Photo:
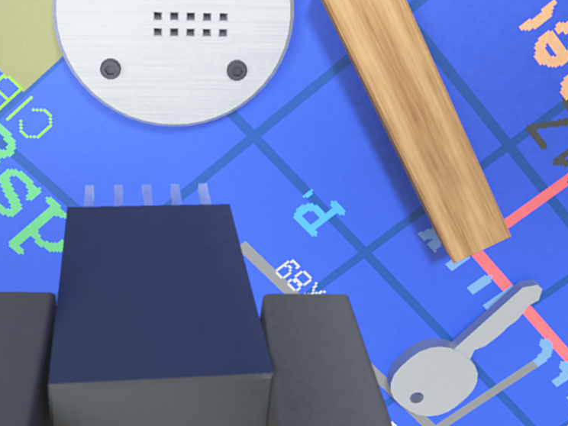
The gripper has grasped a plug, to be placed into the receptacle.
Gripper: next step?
Swing the plug's rear end 4° left and 3° closer to the camera, pivoting on its leading end. Move the plug 7.2 mm right and 2.8 mm closer to the camera. Then push it straight in.

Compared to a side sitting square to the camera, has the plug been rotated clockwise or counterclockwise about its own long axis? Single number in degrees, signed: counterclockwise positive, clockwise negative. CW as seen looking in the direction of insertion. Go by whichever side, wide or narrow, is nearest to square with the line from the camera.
-4
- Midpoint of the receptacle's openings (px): (190, 24)
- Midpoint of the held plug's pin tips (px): (146, 200)
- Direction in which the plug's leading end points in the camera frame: [-0.13, -0.43, 0.89]
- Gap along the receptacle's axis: 73.3 mm
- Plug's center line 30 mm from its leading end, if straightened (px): (136, 360)
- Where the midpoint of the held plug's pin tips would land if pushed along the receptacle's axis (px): (156, 37)
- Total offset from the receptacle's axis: 7.8 mm
